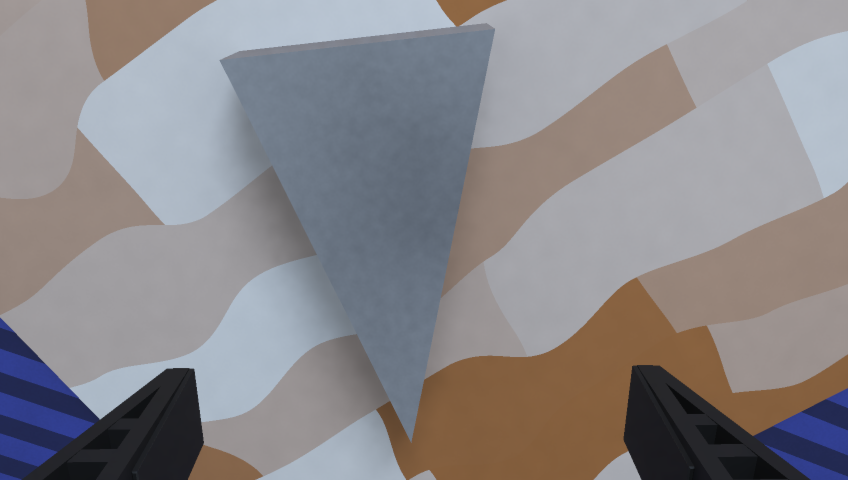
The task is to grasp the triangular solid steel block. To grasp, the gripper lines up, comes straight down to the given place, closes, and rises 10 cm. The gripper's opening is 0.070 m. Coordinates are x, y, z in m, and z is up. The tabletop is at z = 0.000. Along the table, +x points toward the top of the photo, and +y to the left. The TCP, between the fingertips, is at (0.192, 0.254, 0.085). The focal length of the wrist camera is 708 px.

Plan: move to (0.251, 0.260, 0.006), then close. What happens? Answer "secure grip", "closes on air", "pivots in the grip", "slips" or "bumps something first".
slips

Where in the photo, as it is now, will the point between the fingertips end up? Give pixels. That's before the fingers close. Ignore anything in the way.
(386, 2)

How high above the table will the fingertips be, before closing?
0.006 m
